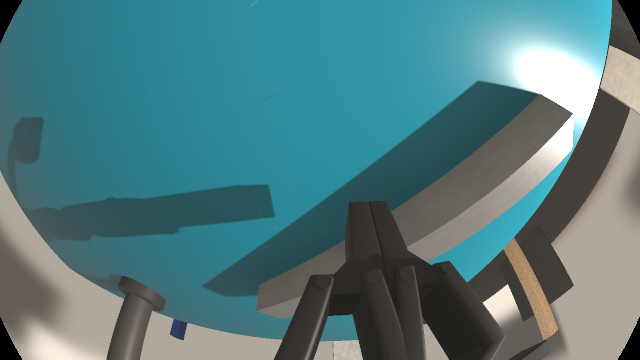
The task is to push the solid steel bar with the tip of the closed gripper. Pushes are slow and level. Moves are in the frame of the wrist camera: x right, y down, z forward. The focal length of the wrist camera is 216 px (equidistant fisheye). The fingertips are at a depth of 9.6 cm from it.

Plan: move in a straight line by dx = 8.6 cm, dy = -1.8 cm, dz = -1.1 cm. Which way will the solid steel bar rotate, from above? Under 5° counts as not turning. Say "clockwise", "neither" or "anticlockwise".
clockwise

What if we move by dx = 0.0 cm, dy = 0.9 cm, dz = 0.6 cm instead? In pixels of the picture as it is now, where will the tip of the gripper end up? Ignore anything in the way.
(361, 236)

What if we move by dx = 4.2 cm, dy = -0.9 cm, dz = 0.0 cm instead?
(444, 197)

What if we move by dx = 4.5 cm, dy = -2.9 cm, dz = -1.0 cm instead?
(460, 156)
